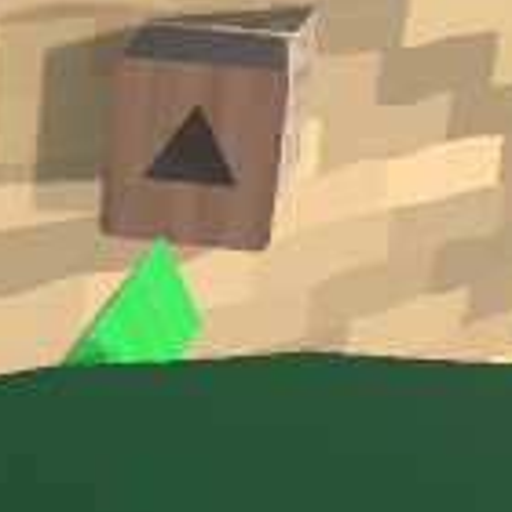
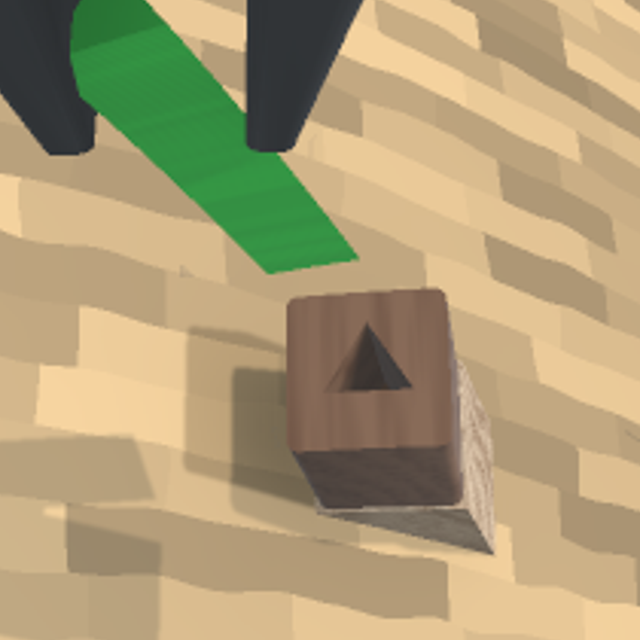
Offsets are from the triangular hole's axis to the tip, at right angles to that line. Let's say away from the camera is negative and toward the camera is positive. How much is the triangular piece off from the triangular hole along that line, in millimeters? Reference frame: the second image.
+2.8 mm
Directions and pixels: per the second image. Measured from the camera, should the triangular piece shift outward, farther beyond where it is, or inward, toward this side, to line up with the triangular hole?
Outward
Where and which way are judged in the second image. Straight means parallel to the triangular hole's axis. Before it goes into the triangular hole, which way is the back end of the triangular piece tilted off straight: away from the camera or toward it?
The back end is tilted 2.1° toward the camera.
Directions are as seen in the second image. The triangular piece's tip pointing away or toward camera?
away
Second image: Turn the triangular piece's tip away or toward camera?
toward
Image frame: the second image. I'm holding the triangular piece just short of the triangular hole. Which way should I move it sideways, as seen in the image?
Right.
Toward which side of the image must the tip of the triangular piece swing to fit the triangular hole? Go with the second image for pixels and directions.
Left
